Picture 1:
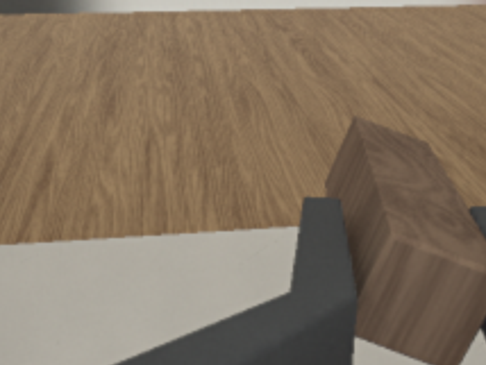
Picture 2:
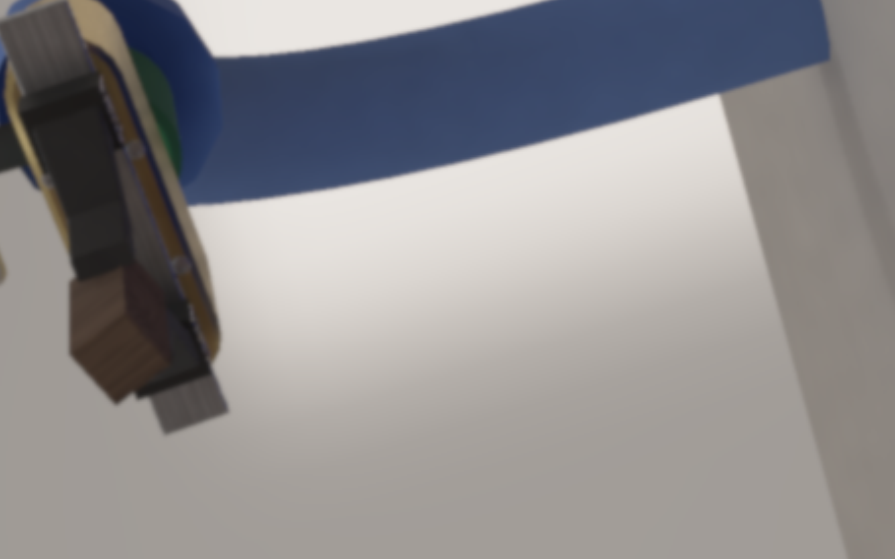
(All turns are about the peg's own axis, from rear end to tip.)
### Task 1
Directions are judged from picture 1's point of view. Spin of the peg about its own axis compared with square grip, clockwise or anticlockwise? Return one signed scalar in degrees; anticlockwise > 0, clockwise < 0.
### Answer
-19

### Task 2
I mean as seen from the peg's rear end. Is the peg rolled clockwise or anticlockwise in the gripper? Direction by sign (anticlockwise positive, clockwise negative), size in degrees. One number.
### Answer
-19

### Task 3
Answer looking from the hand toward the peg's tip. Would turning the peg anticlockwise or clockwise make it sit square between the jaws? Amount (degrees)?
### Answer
19° anticlockwise

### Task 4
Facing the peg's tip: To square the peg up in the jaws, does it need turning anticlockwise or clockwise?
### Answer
Clockwise
